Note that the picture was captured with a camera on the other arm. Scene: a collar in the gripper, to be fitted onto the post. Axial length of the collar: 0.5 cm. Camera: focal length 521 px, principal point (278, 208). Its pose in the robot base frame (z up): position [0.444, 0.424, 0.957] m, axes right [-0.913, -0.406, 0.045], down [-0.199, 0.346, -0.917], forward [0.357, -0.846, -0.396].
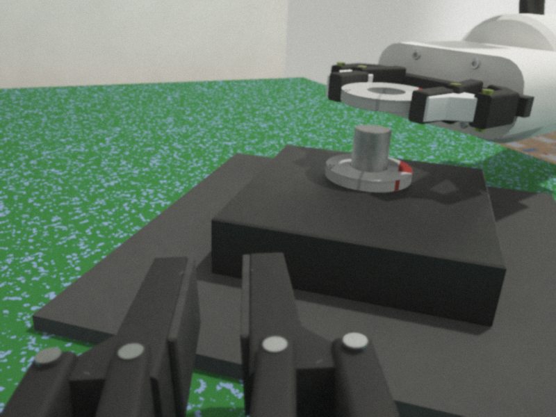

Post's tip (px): (373, 129)
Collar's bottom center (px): (384, 102)
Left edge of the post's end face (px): (354, 127)
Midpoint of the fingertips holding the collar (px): (372, 96)
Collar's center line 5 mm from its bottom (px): (386, 91)
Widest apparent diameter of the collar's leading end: 90 px
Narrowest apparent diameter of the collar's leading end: 18 px
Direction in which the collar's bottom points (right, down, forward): [-0.04, 0.91, 0.40]
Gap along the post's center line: 11.9 mm
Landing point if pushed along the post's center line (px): (381, 127)
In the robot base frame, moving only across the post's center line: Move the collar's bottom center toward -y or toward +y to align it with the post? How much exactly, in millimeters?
+y, 5.7 mm
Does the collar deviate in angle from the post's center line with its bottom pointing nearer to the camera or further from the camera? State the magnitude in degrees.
0°
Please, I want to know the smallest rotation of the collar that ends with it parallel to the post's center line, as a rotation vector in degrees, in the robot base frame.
[0, 0, 0]
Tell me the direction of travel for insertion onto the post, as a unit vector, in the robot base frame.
[0.00, 0.00, -1.00]
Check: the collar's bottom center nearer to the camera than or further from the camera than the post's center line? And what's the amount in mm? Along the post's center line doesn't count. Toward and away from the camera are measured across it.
Further, 5.0 mm
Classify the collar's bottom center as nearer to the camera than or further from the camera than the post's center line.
Further
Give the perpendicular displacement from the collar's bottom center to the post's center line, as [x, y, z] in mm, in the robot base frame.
[2.7, 5.7, 0.0]
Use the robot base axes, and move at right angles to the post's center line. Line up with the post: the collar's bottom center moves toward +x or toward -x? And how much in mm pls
+x, 2.7 mm
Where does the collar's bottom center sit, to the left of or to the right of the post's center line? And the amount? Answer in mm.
Right, 3.8 mm
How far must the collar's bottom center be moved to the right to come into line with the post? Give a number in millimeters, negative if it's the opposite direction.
-3.8
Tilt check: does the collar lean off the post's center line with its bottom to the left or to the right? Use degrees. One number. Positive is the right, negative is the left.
0
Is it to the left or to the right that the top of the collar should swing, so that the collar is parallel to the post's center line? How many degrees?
0°
